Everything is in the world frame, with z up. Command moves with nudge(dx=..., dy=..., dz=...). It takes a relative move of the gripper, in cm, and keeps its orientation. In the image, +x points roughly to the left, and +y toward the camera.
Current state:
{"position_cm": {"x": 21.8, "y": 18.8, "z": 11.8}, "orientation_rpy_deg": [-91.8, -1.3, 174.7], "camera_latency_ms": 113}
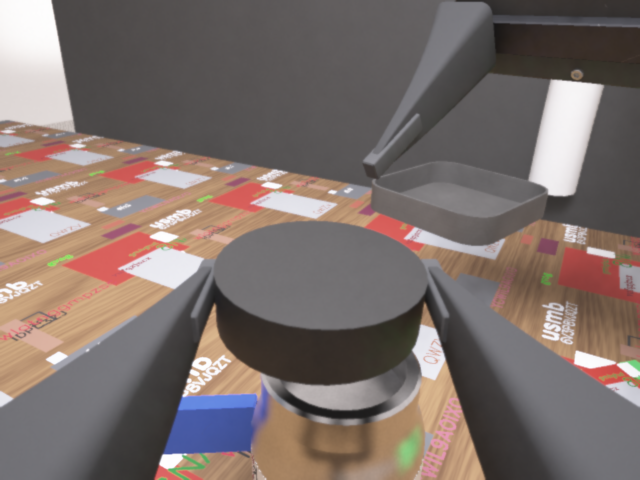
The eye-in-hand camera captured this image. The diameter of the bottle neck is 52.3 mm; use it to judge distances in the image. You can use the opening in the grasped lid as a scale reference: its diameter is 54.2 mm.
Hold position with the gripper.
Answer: nudge(dx=0.0, dy=0.0, dz=0.0)
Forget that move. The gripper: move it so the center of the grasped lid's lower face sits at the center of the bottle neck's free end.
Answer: nudge(dx=-0.8, dy=-0.6, dz=-2.3)
